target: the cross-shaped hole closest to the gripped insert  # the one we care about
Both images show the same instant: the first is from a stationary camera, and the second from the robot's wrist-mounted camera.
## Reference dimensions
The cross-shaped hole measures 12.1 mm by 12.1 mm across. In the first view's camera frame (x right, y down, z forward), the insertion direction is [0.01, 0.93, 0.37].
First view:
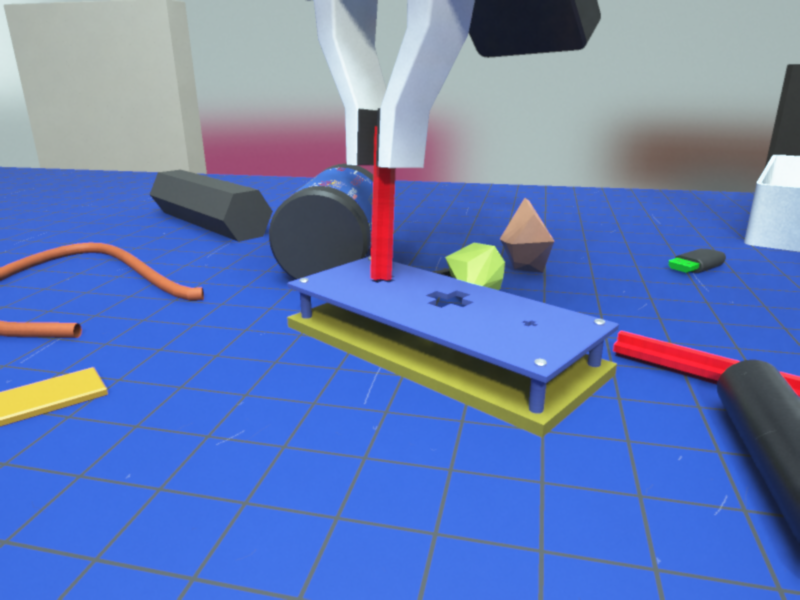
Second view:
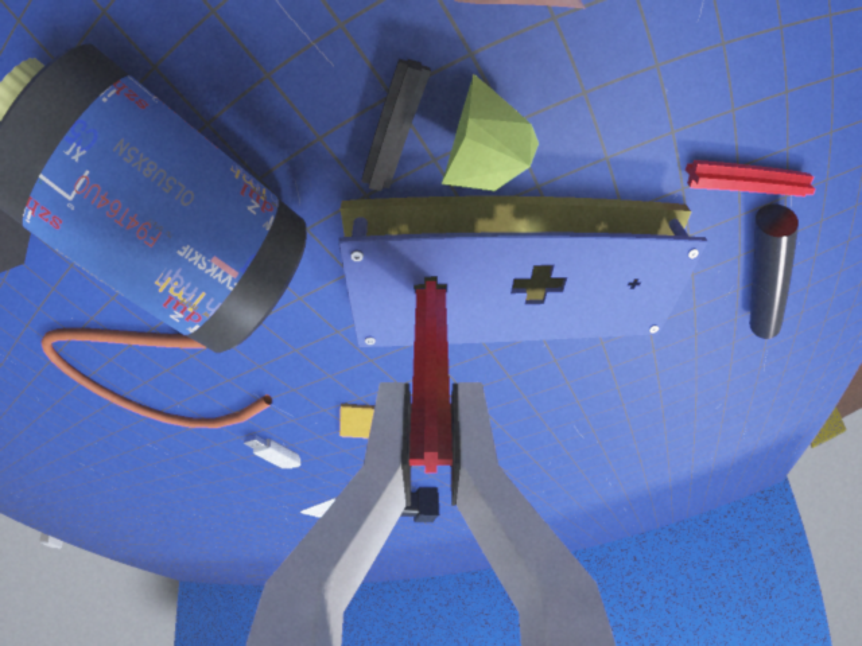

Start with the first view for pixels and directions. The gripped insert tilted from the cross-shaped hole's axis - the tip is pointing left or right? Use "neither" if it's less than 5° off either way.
neither
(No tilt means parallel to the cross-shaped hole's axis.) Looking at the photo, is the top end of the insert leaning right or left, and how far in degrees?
Right, 3.1°
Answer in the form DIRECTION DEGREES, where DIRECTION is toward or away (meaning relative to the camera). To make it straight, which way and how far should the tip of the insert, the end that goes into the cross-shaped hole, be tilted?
away 7.4
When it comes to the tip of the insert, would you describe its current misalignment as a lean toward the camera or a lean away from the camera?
Toward
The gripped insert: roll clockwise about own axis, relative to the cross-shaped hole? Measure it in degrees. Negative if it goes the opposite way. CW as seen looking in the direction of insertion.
0.0
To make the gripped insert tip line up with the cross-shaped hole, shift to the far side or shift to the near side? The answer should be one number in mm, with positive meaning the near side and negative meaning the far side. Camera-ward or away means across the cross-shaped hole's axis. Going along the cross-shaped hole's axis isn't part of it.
-1.0
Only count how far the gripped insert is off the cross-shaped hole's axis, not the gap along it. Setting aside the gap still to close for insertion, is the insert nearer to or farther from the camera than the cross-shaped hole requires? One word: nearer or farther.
nearer
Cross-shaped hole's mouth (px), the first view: (382, 278)
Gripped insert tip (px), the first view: (380, 277)
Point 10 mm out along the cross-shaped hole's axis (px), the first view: (382, 258)
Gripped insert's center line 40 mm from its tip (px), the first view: (383, 190)
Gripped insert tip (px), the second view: (431, 293)
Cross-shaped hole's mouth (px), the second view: (430, 288)
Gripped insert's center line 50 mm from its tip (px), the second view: (431, 406)
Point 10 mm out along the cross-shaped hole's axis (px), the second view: (432, 309)
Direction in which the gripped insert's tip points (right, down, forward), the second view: [0.00, -0.67, 0.74]
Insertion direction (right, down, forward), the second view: [-0.05, -0.76, 0.65]
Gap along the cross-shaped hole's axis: 0.9 mm
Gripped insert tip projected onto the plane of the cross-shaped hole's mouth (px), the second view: (430, 291)
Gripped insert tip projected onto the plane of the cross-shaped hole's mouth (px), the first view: (380, 279)
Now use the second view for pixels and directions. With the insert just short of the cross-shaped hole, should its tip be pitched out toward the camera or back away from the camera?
Out toward the camera
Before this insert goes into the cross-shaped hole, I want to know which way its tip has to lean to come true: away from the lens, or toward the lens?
Toward the lens
